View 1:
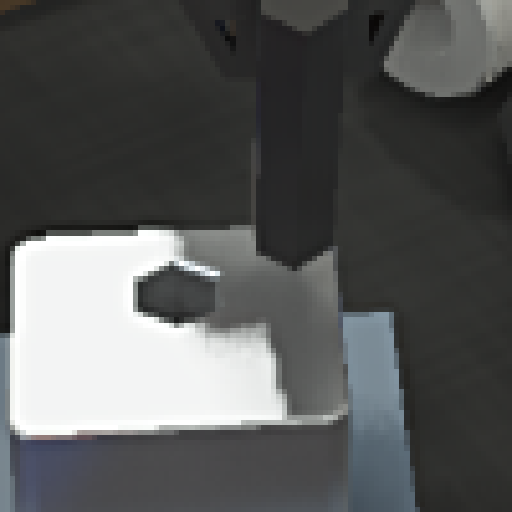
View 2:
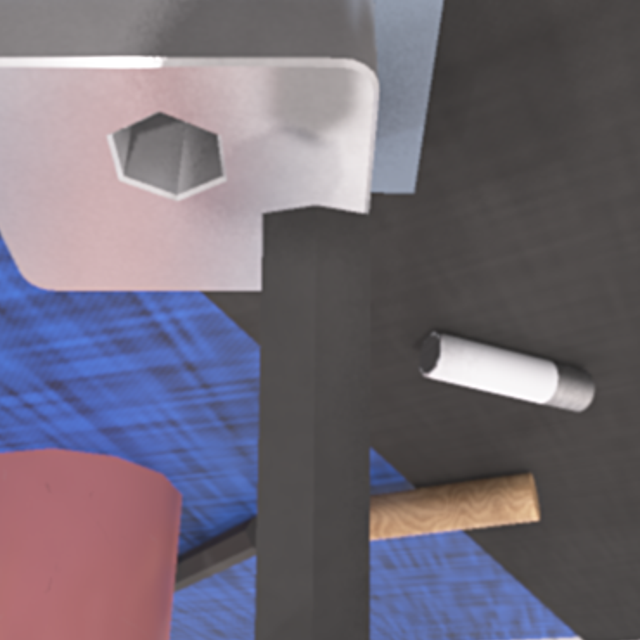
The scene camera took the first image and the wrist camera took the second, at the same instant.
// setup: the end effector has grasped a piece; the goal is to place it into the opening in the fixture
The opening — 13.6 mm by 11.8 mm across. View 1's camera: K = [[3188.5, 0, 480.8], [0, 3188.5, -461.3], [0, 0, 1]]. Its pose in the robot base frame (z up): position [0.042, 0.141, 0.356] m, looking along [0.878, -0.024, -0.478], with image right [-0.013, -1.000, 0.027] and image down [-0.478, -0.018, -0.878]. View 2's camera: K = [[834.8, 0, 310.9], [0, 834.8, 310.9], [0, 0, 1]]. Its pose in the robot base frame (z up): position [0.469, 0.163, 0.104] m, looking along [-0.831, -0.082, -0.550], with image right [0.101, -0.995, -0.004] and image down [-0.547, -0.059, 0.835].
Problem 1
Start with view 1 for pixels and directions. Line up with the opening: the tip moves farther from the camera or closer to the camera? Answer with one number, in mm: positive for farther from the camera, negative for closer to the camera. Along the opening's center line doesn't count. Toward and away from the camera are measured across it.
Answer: -1.5

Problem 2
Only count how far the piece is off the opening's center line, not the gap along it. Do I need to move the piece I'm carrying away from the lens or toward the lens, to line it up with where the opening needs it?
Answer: I need to move it toward the lens.

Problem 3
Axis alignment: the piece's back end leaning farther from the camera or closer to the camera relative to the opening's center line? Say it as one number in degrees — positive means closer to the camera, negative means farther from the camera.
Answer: 24

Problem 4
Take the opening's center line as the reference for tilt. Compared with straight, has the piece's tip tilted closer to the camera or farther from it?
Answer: Farther from the camera.

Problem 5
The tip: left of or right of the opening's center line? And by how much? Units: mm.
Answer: right, 16.9 mm

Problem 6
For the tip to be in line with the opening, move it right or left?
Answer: left
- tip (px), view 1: (292,229)
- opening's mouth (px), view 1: (176,293)
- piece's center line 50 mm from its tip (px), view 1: (299,66)
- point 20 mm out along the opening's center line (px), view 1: (174,185)
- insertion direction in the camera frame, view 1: [-0.03, 0.88, 0.48]
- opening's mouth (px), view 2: (168,158)
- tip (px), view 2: (316,221)
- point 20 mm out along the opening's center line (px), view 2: (149,303)
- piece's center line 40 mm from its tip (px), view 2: (312,610)
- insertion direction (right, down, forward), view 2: [0.00, -0.84, 0.55]
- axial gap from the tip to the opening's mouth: 9.9 mm
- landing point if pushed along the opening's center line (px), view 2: (316,153)
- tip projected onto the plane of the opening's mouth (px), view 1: (292,282)
